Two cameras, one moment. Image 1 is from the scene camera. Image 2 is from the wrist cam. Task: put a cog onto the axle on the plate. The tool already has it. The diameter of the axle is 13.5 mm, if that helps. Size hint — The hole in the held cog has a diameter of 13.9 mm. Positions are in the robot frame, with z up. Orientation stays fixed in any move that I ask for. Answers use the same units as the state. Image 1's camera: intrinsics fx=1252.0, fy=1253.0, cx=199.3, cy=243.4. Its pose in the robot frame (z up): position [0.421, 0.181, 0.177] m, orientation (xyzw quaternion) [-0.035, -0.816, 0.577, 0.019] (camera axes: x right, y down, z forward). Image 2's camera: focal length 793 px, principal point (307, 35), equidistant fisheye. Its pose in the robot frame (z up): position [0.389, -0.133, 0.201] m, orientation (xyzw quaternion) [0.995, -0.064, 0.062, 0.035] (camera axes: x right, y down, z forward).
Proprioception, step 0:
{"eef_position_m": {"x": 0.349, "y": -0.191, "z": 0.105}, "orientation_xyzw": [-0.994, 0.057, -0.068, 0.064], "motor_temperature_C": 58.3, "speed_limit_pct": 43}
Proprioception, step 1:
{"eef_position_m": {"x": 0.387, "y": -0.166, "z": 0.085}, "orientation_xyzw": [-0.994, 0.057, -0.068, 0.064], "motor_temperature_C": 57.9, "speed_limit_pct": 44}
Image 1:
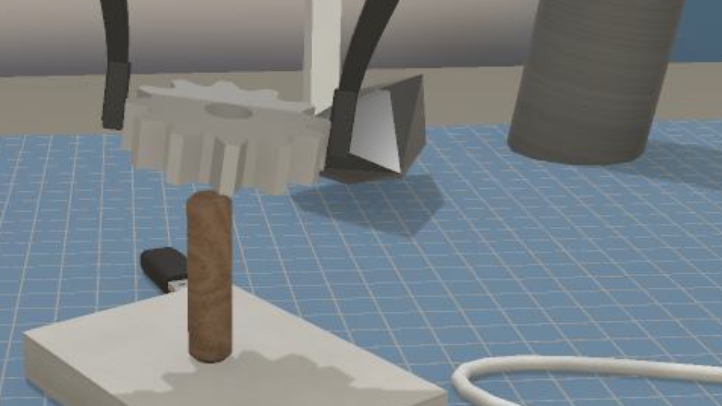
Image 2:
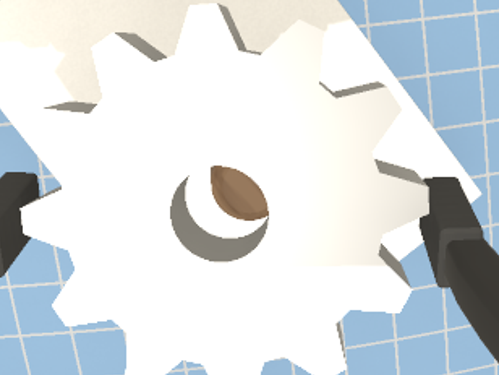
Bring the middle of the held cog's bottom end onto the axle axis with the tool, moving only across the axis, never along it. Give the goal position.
{"x": 0.391, "y": -0.168, "z": 0.085}
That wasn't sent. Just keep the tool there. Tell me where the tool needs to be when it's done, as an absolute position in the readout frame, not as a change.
{"x": 0.387, "y": -0.166, "z": 0.085}
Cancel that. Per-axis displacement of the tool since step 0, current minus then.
{"x": 0.038, "y": 0.025, "z": -0.020}
